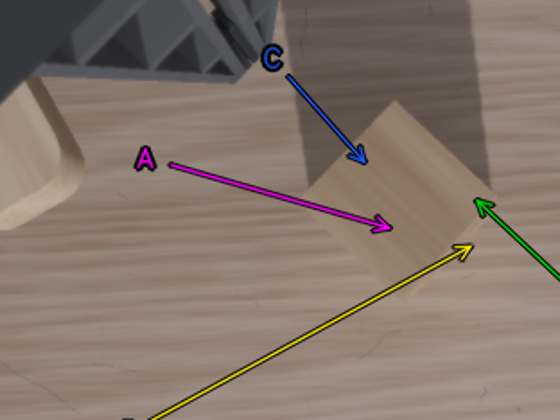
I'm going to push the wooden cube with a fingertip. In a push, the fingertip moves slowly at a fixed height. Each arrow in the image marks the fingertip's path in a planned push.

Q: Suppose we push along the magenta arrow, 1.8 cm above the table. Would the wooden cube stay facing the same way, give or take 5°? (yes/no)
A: no
